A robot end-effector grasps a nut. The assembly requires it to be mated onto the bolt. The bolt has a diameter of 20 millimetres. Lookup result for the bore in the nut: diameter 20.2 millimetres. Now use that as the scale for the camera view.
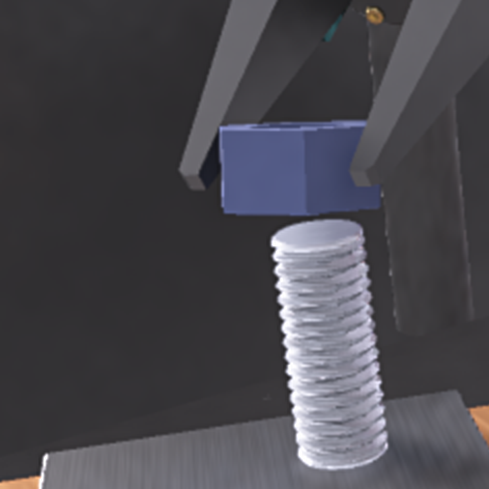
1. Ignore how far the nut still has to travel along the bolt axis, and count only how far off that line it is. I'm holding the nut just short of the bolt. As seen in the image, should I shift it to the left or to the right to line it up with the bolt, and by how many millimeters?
To the right, 3.0 mm
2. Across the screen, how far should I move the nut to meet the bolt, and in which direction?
3.0 mm to the right
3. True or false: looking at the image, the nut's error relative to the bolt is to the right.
False
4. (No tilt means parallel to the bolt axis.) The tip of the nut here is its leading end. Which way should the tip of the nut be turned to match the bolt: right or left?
Right
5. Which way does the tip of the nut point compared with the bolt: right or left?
Left
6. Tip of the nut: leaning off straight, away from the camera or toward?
Toward
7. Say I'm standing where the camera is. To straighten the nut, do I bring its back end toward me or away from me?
Toward
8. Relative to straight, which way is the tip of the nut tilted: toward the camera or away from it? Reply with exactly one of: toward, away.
toward
